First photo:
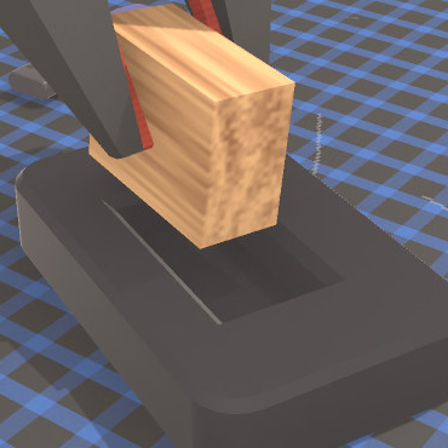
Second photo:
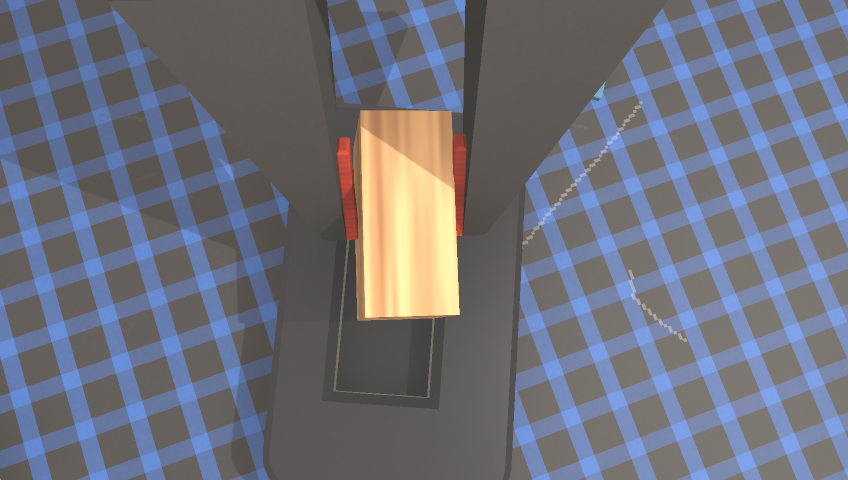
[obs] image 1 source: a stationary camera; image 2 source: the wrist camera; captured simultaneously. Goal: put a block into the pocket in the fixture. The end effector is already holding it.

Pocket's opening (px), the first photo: [216, 237]
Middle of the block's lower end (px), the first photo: [179, 188]
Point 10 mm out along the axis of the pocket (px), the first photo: [216, 186]
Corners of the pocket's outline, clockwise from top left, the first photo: [114, 200], [210, 172], [328, 277], [223, 314]
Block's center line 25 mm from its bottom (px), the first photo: [190, 58]
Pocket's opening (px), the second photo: [389, 298]
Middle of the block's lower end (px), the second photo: [394, 232]
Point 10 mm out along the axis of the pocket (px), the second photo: [389, 293]
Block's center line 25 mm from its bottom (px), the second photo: [408, 213]
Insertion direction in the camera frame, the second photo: [-0.05, 0.17, 0.98]
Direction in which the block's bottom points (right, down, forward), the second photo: [-0.13, 0.12, 0.98]
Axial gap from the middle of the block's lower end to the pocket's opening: 2.8 mm
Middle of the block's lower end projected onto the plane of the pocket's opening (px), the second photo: [394, 235]
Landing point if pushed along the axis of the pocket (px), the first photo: [179, 201]
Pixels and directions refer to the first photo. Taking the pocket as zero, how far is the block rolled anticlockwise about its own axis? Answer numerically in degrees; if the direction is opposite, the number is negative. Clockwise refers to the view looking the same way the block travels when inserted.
+6
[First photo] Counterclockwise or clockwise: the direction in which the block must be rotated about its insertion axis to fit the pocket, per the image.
clockwise
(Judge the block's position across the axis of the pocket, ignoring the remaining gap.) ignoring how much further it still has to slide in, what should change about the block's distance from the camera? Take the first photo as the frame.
make it closer
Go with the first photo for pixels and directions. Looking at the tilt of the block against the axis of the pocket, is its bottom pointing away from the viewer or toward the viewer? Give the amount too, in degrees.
0 degrees
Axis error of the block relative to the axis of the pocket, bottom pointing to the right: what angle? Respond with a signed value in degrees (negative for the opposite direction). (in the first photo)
-6
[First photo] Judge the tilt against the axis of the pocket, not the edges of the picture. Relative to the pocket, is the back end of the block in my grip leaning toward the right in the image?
Yes
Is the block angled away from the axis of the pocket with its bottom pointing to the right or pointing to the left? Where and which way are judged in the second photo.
Left
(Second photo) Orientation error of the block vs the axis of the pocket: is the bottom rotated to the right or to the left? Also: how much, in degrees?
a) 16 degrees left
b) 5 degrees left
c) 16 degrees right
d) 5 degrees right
b
